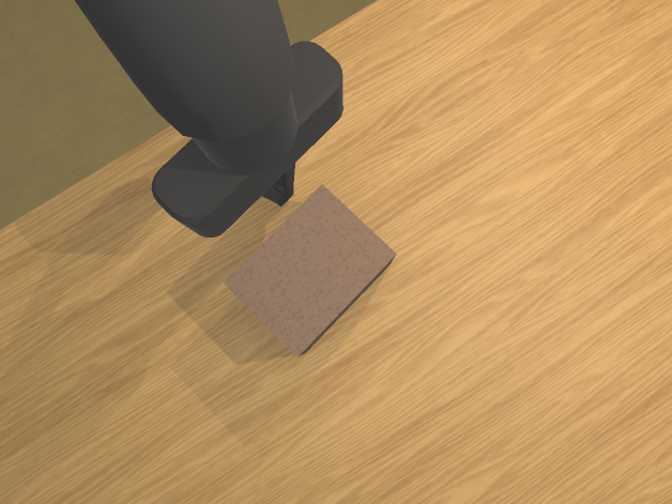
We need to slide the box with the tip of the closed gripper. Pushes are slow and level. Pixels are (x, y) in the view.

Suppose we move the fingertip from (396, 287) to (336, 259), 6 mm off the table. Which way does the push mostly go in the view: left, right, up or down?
left

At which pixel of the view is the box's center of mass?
(313, 273)

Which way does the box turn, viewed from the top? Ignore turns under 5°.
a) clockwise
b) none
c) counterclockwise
c
